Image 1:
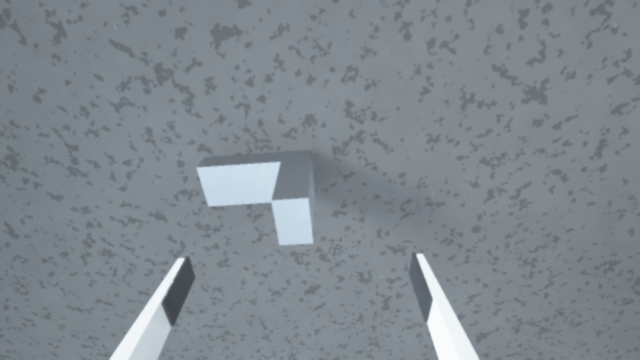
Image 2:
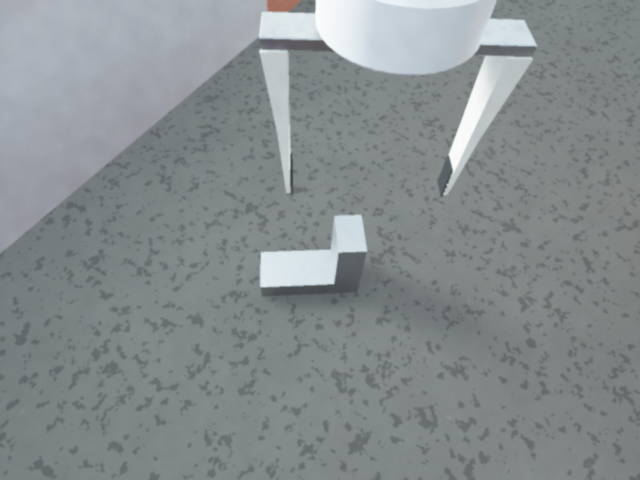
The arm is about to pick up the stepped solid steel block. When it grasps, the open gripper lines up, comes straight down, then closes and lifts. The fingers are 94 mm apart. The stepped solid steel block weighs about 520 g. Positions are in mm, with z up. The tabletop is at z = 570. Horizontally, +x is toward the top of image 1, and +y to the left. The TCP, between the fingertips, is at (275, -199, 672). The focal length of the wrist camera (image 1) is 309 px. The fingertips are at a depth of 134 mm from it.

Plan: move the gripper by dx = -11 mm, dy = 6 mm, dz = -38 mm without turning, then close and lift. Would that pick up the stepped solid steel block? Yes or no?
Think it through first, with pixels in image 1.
Open fingertips: (209, 230) and (378, 227)
Their height above the table: 64 mm
Way in: clear.
Between the pads: nothing. They close 2 mm short of it.
Answer: No

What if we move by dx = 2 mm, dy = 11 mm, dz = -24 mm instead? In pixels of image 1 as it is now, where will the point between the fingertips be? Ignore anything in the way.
(280, 225)

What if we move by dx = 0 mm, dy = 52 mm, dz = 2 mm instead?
(179, 268)

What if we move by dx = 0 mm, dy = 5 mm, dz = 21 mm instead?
(284, 306)

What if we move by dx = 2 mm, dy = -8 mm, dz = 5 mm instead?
(319, 270)

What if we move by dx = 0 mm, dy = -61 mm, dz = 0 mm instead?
(441, 264)

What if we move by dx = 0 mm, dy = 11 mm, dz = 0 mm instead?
(276, 264)

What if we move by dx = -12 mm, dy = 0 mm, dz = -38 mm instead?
(305, 230)
